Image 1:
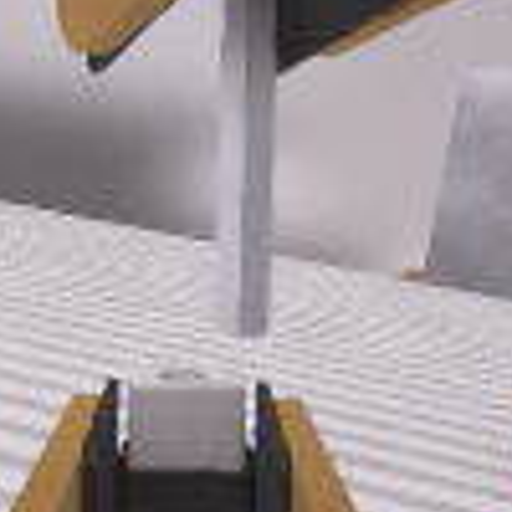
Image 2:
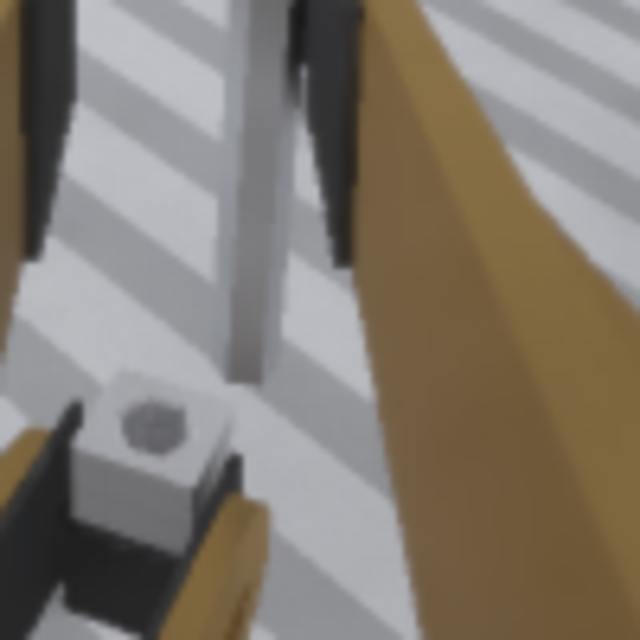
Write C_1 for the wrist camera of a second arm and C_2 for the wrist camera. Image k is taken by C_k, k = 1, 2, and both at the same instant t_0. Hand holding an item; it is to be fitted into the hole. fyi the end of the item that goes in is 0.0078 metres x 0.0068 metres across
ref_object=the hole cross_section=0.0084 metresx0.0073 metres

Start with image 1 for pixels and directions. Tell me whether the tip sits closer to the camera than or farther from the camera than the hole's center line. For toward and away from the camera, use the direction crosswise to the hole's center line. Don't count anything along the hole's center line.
farther
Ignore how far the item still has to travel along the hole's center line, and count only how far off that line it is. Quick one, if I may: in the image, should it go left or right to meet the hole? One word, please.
left
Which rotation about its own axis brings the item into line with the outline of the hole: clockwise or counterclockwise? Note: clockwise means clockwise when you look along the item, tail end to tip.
clockwise
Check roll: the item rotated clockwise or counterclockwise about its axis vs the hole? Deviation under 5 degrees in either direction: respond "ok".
counterclockwise
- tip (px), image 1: (243, 334)
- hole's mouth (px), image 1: (187, 375)
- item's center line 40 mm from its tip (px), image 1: (250, 24)
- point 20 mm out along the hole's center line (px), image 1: (190, 217)
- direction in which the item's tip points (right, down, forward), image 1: [-0.01, 0.98, 0.18]
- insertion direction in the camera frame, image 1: [-0.02, 0.98, 0.19]
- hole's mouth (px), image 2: (154, 424)
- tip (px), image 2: (243, 366)
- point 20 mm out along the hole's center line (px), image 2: (160, 281)
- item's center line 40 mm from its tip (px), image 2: (264, 61)
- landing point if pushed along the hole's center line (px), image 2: (242, 392)
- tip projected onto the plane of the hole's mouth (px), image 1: (242, 362)
